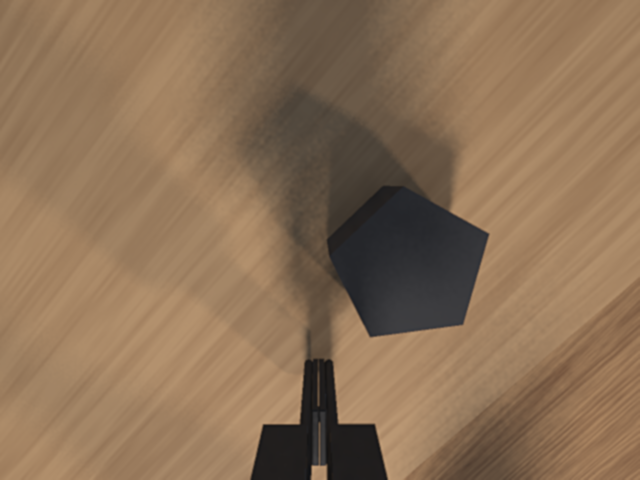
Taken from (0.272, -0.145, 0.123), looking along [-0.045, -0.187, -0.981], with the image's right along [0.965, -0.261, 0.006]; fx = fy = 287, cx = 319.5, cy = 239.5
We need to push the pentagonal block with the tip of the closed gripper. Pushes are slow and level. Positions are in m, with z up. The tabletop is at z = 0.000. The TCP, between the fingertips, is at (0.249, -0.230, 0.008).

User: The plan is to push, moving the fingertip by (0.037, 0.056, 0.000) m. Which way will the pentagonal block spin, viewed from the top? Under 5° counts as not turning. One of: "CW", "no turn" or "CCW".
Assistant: CW
